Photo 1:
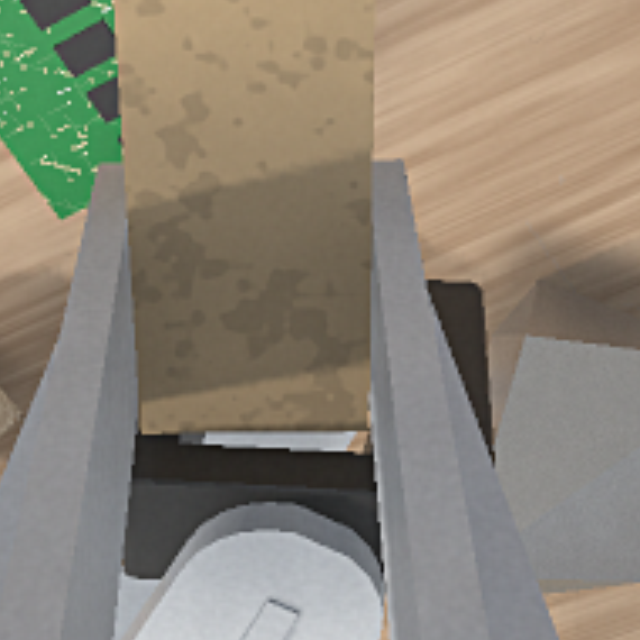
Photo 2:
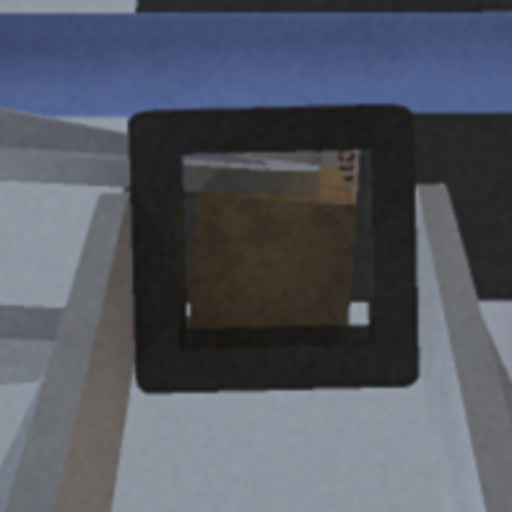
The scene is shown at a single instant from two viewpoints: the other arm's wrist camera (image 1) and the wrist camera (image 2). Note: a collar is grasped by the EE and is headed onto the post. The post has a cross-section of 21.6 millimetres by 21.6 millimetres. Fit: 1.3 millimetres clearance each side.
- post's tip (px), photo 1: (255, 363)
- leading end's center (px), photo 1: (314, 370)
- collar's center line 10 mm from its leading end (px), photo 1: (315, 449)
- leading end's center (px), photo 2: (275, 236)
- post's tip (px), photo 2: (271, 279)
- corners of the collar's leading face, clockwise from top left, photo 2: (140, 109), (404, 102), (409, 362), (148, 369)
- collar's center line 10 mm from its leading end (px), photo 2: (274, 247)
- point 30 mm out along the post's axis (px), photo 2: (266, 328)
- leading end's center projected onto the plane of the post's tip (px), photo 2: (276, 235)
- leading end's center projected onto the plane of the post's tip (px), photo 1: (314, 361)

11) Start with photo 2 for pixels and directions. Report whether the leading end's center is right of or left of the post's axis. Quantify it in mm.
right, 0.6 mm

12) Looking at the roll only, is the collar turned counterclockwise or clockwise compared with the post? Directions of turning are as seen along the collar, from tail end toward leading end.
counterclockwise

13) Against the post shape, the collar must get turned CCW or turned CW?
CW

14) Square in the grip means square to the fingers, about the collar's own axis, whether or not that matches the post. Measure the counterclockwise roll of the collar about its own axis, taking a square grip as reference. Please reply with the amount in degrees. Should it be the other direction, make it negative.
0

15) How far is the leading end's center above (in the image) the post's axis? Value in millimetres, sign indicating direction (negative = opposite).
5.9

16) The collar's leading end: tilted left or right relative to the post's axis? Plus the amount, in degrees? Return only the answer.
0°

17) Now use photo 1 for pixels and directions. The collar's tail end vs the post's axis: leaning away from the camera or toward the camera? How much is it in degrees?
0°

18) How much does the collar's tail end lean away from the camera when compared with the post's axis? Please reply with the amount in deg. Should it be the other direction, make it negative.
0
